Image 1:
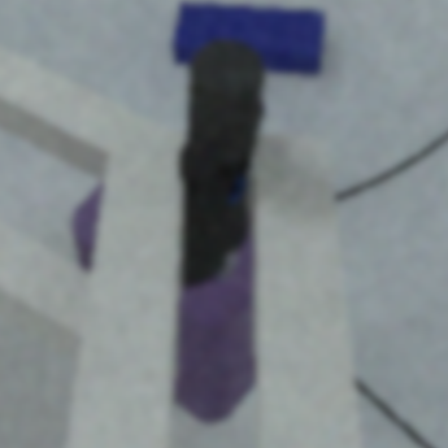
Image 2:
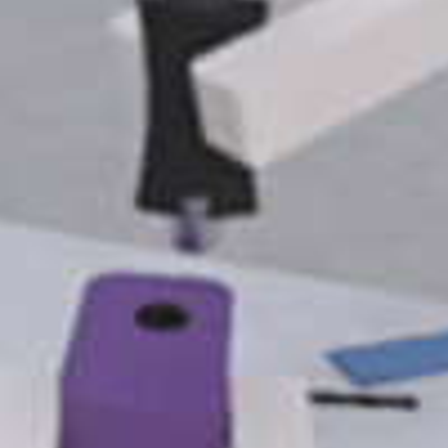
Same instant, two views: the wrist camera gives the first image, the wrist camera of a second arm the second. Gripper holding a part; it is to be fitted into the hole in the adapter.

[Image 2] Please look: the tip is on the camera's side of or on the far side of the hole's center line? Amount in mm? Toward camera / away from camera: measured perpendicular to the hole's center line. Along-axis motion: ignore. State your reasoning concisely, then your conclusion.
Image 2: tip at (195,244), hole at (162,317)
Image 1: tip at (211,265), hole at (194,254)
Let g be the gap along the axis, d the offset away from image 2's camera, and s the offset to the right in image 2
s ≈ 4.4 mm
In image 2 it looks 11.2 mm out along the axis: 0.86 g + 0.51 d - 0.01 s = 11.2
In image 1 it looks -2.0 mm out along the axis: 0.51 g - 0.51 d - 0.69 s = -2.0
Solving: g = 9.0 mm, d = 6.9 mm
Answer: 6.9 mm to the far side
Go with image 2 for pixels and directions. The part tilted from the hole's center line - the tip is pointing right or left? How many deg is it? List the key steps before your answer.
Tip at (195,244)
30 mm back along its center line: (201,52)
If it were straight, that would be at (205,54)
The difference has a component of 4.7 px left
At about 7.12 px/mm, that's 4.7 / 7.12 = 0.7 mm
Its back end leans asin(0.7 / 30) = 1° that way, so its tip points right
Answer: 1° right
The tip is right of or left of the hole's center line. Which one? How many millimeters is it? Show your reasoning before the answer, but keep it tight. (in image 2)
Tip at (195,244), hole at (162,317)
Gap along the axis ≈ 9.0 mm
Pushed straight in, it lands at (192,296)
Its miss has a component of 28.9 px right
Scale that way ≈ 6.55 px/mm
Offset = 28.9 / 6.55 = 4.4 mm
Answer: 4.4 mm right
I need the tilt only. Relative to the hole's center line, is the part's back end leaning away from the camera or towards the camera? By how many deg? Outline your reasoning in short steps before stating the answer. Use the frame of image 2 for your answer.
If it were straight, the part would be seen about 63° from end-on
It's seen about 65° from end-on
Its back end leans 65 - 63 = 2° away from the camera, so its tip points towards the camera
Answer: 2° away
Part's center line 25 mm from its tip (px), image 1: (218,183)
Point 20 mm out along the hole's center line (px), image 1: (193,192)
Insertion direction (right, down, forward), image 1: [0.00, 0.66, 0.75]
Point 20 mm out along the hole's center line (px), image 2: (167,196)
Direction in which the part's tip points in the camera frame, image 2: [-0.01, 0.89, 0.45]
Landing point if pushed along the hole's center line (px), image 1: (211,291)
